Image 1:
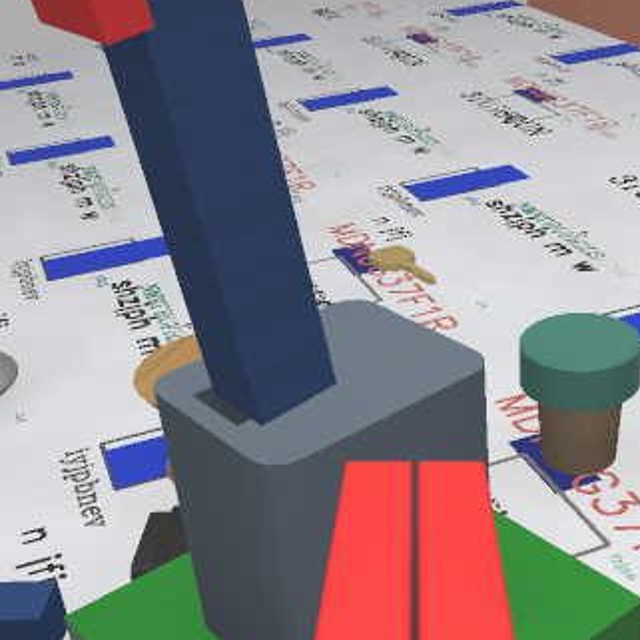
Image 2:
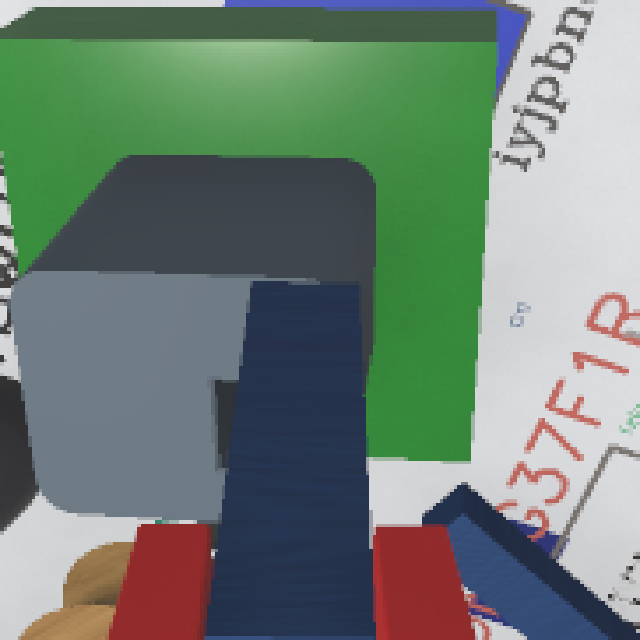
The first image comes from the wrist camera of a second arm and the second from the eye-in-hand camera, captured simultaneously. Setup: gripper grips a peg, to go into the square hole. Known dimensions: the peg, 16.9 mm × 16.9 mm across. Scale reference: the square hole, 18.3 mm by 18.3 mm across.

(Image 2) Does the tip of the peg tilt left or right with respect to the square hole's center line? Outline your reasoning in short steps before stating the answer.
Tip at (304, 331)
50 mm back along its center line: (297, 509)
If it were straight, that would be at (255, 498)
The difference has a component of 43.8 px right
At about 7.98 px/mm, that's 43.8 / 7.98 = 5.5 mm
Its rear end leans asin(5.5 / 50) = 6° that way, so its tip points left
Answer: left

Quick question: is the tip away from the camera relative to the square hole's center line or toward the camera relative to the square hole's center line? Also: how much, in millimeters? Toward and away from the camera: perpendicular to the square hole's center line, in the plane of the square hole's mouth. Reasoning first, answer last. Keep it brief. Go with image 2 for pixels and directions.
Image 2: tip at (304, 331), square hole at (265, 429)
Image 1: tip at (275, 389), square hole at (250, 391)
Let g be the gap along the axis, d the offset away from image 2's camera, and s the offset to the right in image 2
s ≈ 1.6 mm
In image 2 it looks -16.8 mm out along the axis: 0.51 g + 0.86 d - 0.01 s = -16.8
In image 1 it looks -0.3 mm out along the axis: 0.87 g + 0.48 d - 0.1 s = -0.3
Solving: g = 15.8 mm, d = -28.9 mm
Answer: toward, 28.9 mm

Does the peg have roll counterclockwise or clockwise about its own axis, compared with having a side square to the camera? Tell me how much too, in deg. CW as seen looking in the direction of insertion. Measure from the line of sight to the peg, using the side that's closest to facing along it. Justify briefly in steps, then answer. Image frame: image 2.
Across its tip, its midline runs from (252, 330) to (357, 331)
Square to the camera, that would run from (252, 329) to (357, 333)
So it's rolled about 2° counterclockwise
Answer: counterclockwise, 2°
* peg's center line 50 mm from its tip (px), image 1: (202, 133)
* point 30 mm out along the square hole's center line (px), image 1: (228, 262)
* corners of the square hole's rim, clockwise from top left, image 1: (191, 392), (262, 362), (309, 390), (237, 423)
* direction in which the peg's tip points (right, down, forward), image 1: [0.17, 0.81, 0.56]
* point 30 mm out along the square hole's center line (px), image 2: (237, 518)
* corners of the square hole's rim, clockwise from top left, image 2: (213, 382), (314, 386), (315, 474), (219, 469)
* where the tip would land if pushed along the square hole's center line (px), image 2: (316, 293)
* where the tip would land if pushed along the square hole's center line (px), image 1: (285, 457)

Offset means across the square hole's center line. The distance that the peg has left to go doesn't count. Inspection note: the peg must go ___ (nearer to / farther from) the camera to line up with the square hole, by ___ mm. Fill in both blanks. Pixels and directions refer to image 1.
Farther from, 28.2 mm

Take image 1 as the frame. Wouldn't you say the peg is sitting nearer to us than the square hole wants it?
Yes

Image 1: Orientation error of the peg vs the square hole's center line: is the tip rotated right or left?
right

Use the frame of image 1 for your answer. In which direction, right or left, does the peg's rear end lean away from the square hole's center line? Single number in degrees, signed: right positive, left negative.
-6

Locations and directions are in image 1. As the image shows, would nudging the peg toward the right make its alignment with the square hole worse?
Yes
